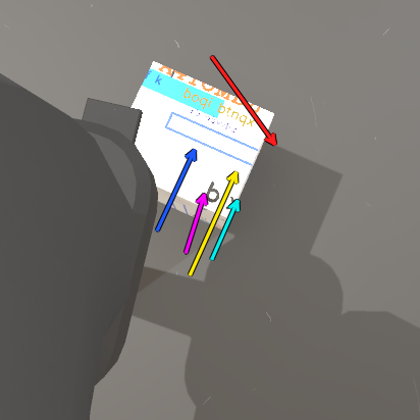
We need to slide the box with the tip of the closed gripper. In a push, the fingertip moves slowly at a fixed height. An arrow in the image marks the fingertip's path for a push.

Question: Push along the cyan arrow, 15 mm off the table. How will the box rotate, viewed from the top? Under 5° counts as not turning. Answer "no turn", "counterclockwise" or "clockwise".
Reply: counterclockwise
